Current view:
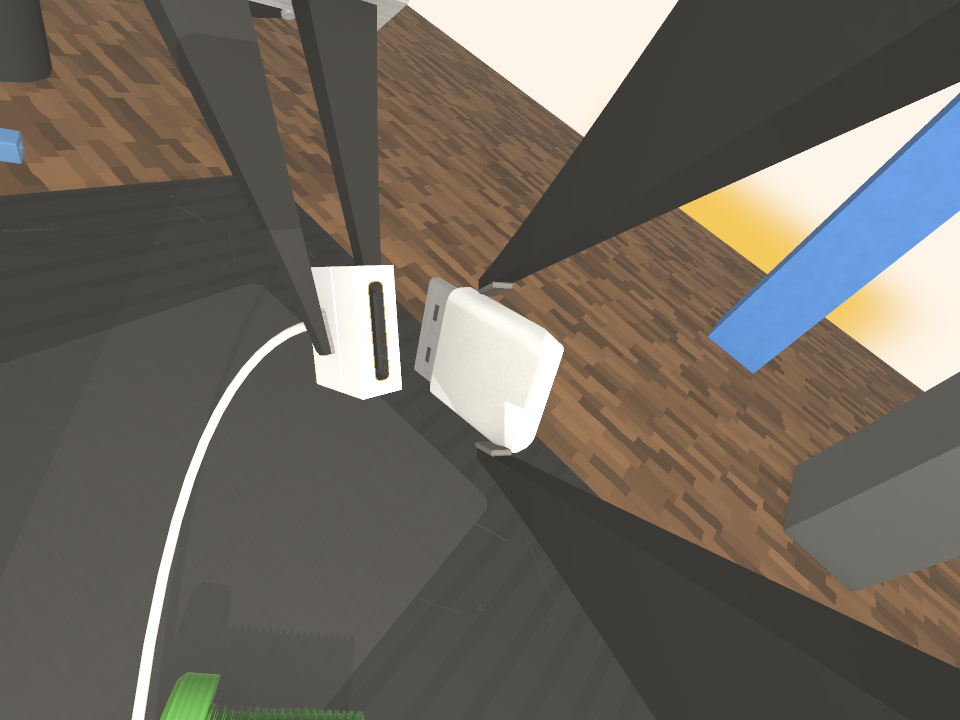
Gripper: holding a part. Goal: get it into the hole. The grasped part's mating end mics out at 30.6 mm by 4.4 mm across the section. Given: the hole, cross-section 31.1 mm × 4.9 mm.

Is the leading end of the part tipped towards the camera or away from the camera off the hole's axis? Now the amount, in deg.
towards, 5°
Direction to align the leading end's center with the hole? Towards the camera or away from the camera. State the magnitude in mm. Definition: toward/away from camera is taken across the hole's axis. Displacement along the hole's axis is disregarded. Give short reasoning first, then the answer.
Leading end at (426, 325), hole at (379, 332)
Gap along the axis ≈ 16.5 mm
Pushed straight in, it lands at (394, 321)
Its miss has a component of 14.2 px away from the camera
Scale that way ≈ 2.64 px/mm
Offset = 14.2 / 2.64 = 5.4 mm
Answer: towards, 5.4 mm
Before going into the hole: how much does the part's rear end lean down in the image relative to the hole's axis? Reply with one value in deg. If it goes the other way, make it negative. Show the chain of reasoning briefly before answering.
Leading end at (426, 325)
30 mm back along its center line: (496, 373)
If it were straight, that would be at (501, 334)
The difference has a component of 39.7 px down in the image
At about 3.87 px/mm, that's 39.7 / 3.87 = 10.3 mm
Its rear end leans asin(10.3 / 30) = 20° that way, so its leading end points up in the image
Answer: 20
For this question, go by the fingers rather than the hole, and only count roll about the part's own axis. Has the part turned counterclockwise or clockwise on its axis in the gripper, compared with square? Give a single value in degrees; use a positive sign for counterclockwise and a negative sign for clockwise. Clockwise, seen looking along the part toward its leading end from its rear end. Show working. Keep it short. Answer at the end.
Across its leading end, its midline runs from (418, 369) to (435, 277)
Square in the fingers, that would run from (410, 370) to (444, 277)
So it's rolled about 13° counterclockwise
Answer: 13
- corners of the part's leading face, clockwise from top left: (429, 277), (441, 276), (424, 368), (413, 371)
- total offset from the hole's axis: 6.6 mm
